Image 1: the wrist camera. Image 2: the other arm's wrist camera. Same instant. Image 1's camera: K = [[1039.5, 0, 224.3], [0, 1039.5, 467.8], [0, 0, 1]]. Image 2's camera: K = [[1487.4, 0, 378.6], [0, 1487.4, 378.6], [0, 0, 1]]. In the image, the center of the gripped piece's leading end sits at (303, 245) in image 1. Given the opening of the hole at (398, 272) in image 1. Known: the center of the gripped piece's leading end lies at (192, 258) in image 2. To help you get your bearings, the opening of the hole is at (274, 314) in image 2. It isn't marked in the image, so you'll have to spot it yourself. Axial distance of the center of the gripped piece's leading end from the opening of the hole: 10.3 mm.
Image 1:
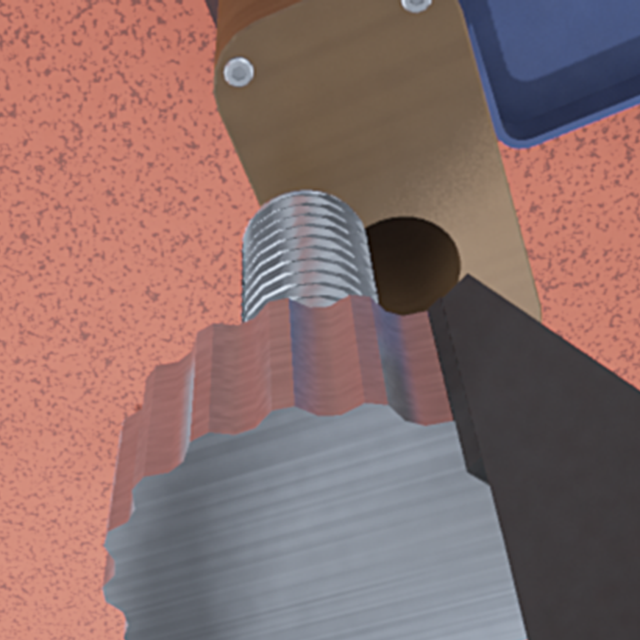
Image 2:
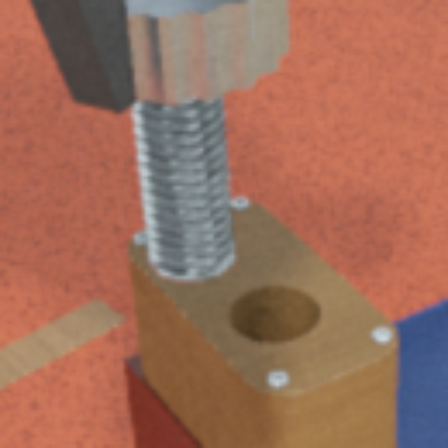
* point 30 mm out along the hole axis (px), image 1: (420, 376)
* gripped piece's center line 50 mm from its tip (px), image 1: (320, 449)
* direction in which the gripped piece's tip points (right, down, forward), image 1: [0.02, -0.65, 0.76]
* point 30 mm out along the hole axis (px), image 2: (269, 205)
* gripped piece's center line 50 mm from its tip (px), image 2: (174, 62)
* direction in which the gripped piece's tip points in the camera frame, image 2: [-0.01, 0.76, 0.65]
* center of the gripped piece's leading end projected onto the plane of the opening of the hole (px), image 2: (195, 294)
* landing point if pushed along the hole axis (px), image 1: (300, 214)
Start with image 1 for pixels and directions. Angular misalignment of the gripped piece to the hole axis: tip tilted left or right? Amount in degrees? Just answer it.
0.0°
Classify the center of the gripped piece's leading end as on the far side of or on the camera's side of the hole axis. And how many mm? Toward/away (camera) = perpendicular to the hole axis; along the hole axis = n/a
camera's side, 14.2 mm
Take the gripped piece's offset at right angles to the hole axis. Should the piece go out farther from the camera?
Yes
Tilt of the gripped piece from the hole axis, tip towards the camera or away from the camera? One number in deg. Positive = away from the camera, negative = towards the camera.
0.0
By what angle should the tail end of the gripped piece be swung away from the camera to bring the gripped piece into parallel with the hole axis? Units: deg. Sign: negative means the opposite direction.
0.0
